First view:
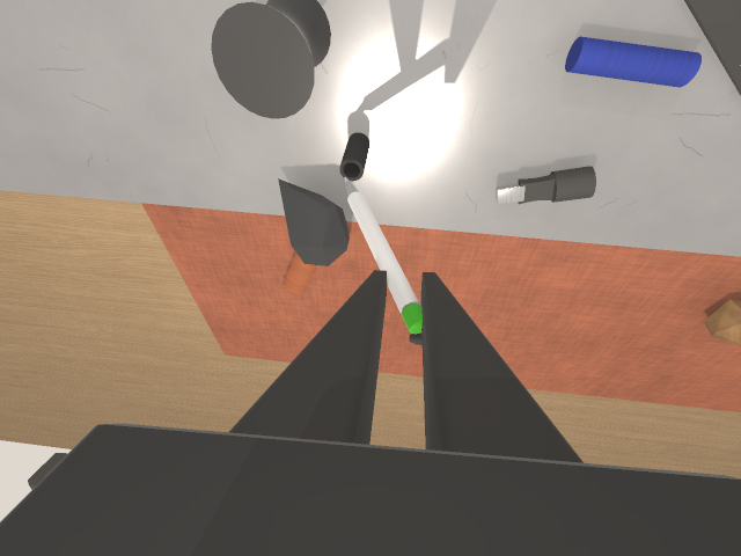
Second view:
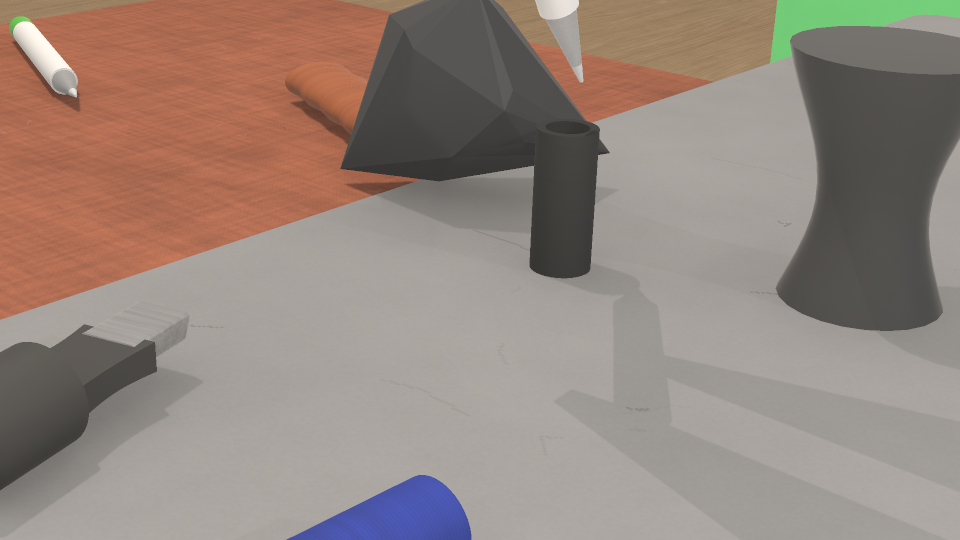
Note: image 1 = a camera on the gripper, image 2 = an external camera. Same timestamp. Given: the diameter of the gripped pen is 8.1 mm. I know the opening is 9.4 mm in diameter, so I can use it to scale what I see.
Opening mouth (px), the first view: (351, 170)
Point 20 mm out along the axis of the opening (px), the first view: (345, 191)
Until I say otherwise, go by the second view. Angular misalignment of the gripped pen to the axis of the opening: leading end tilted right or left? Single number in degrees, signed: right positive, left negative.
17
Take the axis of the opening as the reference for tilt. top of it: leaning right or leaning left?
left
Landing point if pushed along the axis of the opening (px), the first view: (347, 167)
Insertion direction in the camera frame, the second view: [-0.03, 0.92, 0.38]
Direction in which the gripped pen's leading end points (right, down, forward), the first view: [-0.33, -0.74, 0.58]
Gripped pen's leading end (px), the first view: (345, 177)
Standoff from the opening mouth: 9.7 mm
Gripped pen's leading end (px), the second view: (581, 81)
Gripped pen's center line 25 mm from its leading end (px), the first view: (360, 207)
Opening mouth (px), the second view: (568, 127)
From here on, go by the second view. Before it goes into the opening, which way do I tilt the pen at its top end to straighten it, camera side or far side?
Far side
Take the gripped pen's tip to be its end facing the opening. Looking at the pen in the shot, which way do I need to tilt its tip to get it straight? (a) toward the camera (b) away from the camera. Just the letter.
a
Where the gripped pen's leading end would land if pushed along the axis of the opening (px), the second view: (578, 126)
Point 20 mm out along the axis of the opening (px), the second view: (573, 32)
